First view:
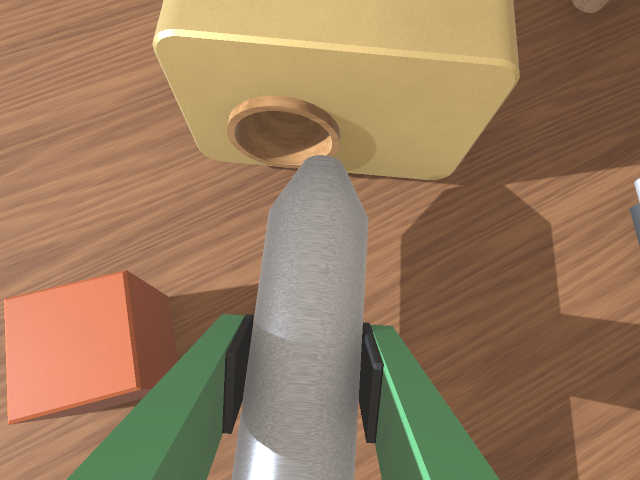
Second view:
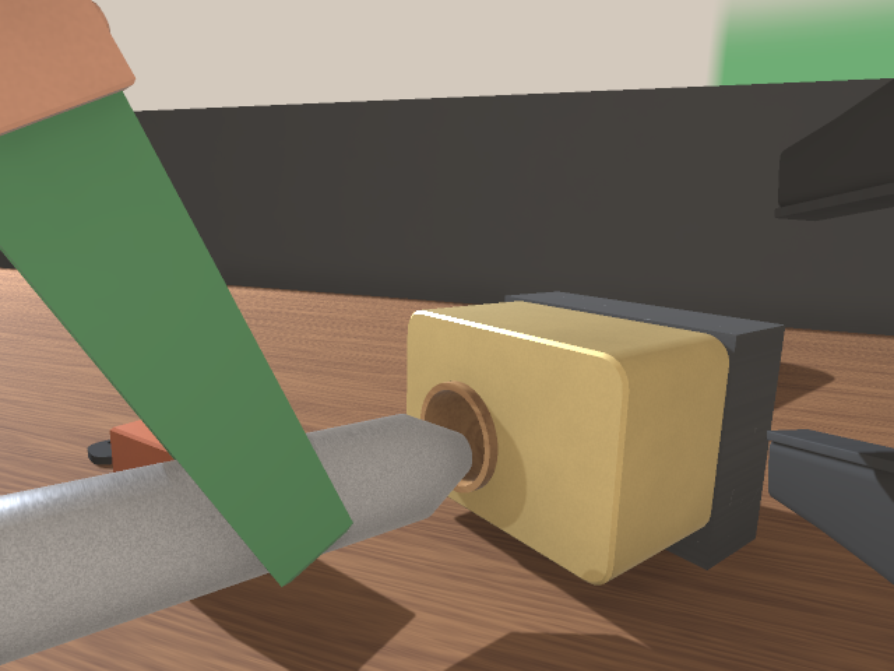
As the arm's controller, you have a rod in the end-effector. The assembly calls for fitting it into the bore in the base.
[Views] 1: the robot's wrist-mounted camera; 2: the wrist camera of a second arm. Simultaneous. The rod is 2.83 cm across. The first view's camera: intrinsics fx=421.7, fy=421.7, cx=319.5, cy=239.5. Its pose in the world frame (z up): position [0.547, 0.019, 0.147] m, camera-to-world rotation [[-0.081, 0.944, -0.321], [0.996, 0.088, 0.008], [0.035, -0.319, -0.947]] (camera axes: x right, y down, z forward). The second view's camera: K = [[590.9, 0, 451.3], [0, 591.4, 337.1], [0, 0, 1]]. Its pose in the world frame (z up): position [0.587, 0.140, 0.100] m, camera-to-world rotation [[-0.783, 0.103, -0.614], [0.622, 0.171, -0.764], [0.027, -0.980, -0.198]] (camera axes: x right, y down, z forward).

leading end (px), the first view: (323, 165)
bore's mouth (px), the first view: (283, 140)
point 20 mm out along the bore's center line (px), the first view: (276, 200)
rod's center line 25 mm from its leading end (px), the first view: (315, 245)
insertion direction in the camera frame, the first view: [0.08, -0.94, 0.32]
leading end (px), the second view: (458, 452)
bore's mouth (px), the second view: (452, 437)
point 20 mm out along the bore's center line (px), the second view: (398, 451)
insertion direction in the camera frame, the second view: [0.78, -0.10, 0.61]
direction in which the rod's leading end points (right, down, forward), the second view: [0.79, -0.09, 0.61]
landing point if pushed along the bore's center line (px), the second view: (479, 446)
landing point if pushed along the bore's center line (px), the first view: (325, 142)
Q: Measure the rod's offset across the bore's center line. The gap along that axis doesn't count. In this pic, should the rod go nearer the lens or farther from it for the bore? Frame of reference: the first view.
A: Farther
